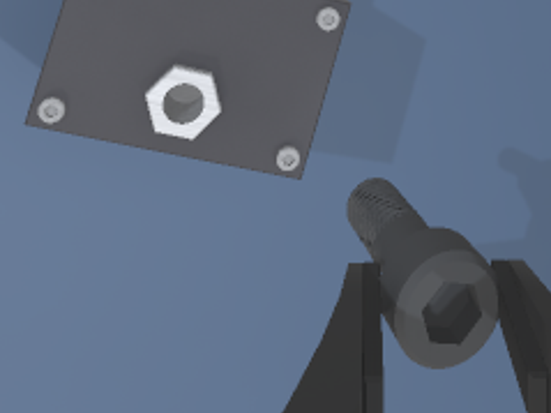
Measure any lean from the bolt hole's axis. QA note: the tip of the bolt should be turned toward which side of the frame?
Right

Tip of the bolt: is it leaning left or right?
Left.

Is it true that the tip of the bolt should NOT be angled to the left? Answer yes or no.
yes

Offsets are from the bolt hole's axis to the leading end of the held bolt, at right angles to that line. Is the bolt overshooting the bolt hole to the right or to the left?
right

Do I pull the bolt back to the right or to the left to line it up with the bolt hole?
left
